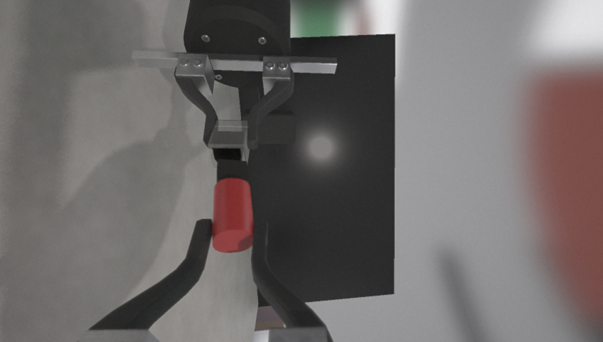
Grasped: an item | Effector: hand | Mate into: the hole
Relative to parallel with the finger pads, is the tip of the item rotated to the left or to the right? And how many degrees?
9.9 deg left

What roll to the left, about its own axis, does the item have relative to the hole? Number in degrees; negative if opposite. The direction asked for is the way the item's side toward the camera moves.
-13.5

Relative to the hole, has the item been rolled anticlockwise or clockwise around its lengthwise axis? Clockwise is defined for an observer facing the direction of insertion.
clockwise

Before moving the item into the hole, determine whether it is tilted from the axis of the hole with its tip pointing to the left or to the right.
left
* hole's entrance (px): (228, 157)
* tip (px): (231, 168)
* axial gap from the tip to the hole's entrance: 8.9 mm
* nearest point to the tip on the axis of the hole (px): (225, 168)
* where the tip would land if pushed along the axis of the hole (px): (233, 157)
